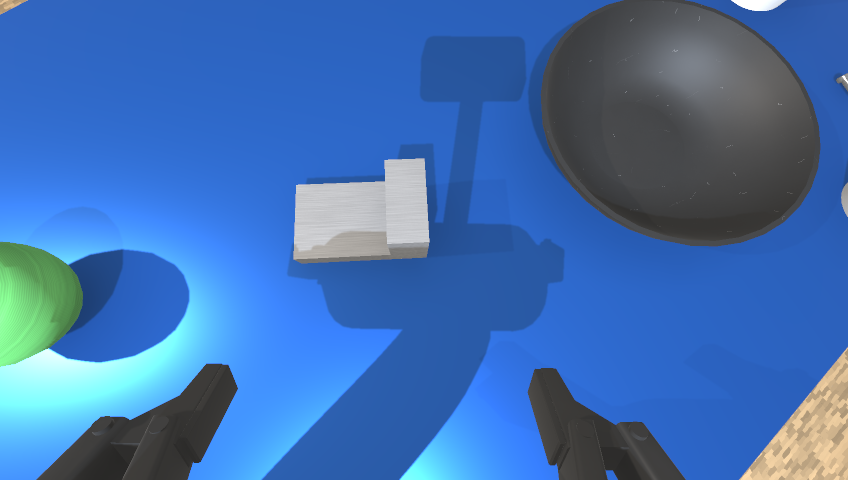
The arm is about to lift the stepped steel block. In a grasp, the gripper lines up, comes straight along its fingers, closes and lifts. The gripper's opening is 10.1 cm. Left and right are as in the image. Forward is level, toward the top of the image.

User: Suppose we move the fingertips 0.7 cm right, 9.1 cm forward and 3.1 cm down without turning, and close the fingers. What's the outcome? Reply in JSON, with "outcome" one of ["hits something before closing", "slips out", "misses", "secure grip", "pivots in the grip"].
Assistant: {"outcome": "misses"}

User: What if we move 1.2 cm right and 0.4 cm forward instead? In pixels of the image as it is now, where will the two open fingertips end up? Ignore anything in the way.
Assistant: (270, 362) and (562, 366)

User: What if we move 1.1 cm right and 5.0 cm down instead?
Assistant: (310, 360) and (519, 363)

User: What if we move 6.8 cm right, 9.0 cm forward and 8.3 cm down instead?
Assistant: (426, 205) and (582, 209)

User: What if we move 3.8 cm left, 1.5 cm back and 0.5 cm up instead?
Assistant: (94, 431) and (419, 434)

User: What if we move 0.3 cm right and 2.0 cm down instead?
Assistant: (267, 368) and (521, 371)
